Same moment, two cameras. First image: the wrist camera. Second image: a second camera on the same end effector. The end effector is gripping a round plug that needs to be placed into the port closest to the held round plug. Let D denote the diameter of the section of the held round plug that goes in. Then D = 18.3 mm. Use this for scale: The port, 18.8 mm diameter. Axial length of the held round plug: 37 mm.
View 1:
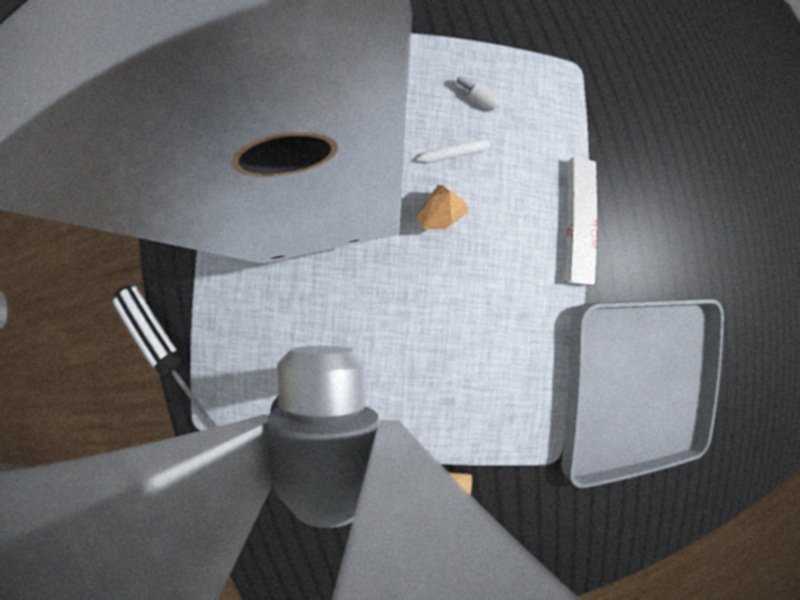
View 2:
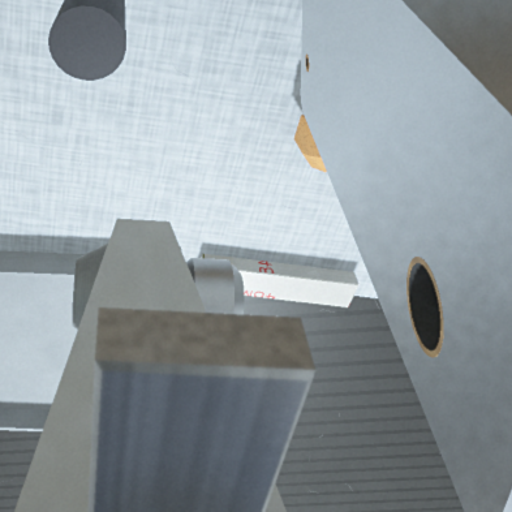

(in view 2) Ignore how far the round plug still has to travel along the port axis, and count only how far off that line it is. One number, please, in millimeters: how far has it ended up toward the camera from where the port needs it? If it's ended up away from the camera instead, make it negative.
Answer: -3.6 mm

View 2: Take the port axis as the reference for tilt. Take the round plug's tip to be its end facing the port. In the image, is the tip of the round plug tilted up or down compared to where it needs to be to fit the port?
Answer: down

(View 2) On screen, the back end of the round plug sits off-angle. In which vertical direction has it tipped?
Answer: Up

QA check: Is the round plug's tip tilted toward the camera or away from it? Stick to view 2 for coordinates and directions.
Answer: The tip is tilted 9° away from the camera.

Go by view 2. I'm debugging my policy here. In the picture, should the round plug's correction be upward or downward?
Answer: Downward

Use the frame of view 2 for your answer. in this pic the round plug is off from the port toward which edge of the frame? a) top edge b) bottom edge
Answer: a
